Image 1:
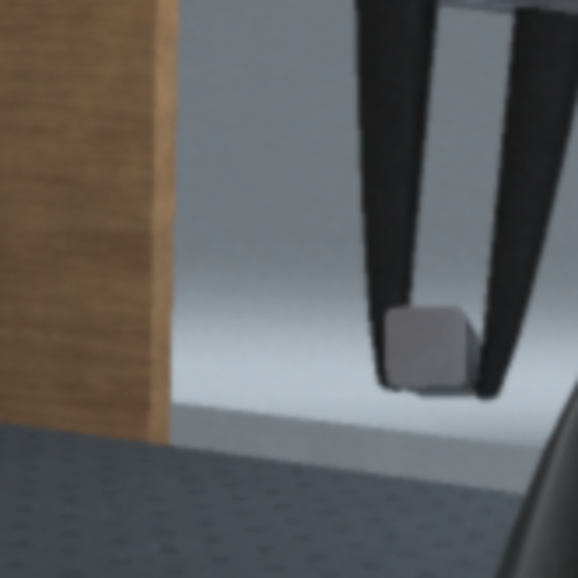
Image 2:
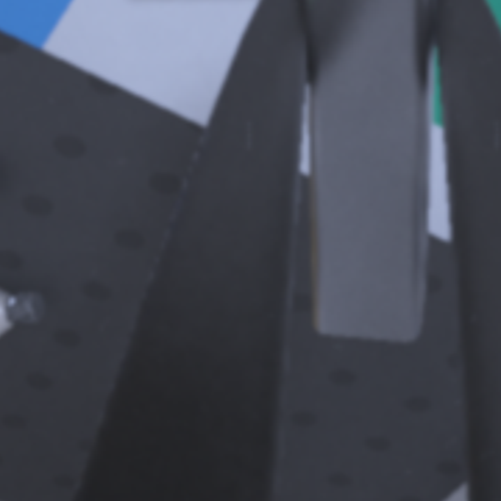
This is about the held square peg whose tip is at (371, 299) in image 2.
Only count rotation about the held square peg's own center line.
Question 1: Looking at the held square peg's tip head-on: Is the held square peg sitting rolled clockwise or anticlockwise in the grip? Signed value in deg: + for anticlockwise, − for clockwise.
7.2

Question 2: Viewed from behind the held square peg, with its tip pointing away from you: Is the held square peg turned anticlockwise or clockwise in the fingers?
clockwise

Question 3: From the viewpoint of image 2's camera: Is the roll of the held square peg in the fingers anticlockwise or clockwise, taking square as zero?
clockwise
